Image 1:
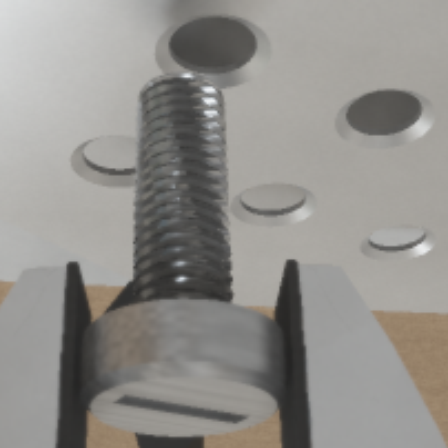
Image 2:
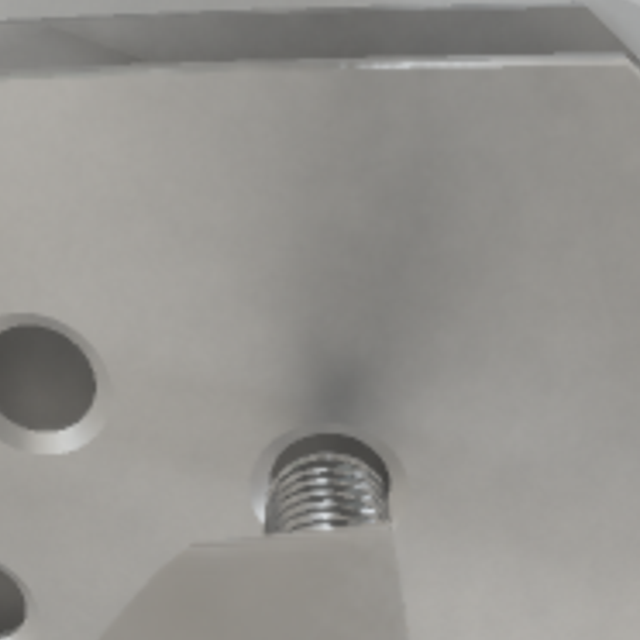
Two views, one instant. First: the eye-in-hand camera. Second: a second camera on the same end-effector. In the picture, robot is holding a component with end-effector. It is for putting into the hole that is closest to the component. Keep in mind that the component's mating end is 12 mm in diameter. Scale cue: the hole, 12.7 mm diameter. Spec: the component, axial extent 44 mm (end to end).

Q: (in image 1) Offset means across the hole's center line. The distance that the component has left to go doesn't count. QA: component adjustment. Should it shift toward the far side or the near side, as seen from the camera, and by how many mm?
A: Far side, 1.2 mm

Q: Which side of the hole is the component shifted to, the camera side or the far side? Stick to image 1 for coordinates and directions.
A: The camera side, 1.2 mm.

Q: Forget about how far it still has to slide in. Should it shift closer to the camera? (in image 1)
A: No

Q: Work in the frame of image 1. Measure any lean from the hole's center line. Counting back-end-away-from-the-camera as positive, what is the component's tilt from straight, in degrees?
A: -3 degrees

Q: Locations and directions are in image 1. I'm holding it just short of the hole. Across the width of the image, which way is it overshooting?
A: To the left.

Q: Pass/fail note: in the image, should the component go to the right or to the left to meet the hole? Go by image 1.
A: To the right

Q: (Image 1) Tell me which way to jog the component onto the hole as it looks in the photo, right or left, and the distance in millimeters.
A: Right, 4.7 millimeters
